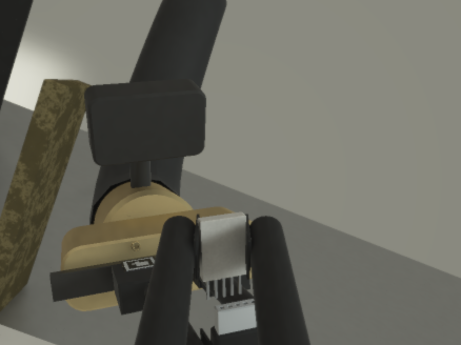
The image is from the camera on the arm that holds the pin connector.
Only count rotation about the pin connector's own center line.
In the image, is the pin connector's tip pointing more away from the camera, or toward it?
away
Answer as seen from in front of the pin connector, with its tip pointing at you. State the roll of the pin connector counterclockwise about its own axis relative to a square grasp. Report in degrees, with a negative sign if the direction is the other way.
-17
